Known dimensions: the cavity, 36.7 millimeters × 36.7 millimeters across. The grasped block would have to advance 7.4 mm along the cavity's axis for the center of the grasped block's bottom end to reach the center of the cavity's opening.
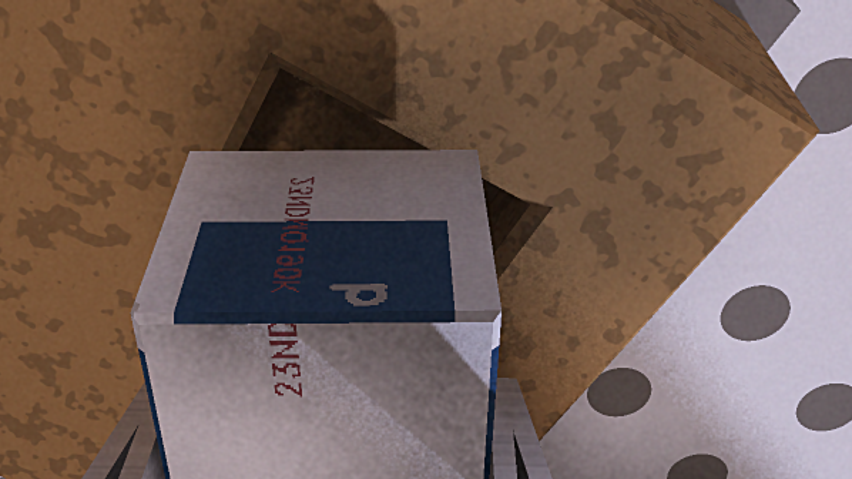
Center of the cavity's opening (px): (343, 253)
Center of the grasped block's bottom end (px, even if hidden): (340, 270)
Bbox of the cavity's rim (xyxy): [167, 74, 531, 395]
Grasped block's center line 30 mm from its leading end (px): (328, 421)
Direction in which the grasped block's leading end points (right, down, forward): [-0.01, -0.62, 0.78]
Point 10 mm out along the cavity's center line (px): (337, 295)
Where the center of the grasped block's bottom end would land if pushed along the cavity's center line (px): (344, 239)
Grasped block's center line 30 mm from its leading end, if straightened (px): (317, 425)
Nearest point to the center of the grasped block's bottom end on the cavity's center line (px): (338, 283)
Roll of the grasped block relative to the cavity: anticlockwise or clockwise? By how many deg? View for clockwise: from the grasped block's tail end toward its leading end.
Anticlockwise, 30°
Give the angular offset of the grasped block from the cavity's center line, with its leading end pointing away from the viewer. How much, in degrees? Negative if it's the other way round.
1
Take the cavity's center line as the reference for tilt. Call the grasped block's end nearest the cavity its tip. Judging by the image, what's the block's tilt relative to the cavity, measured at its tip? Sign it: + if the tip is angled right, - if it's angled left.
-2°
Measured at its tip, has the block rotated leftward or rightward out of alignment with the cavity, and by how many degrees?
Leftward, 2°
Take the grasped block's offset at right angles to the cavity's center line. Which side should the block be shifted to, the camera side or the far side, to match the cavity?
The far side, 2.2 mm.
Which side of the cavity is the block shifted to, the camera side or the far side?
The camera side, 2.2 mm.
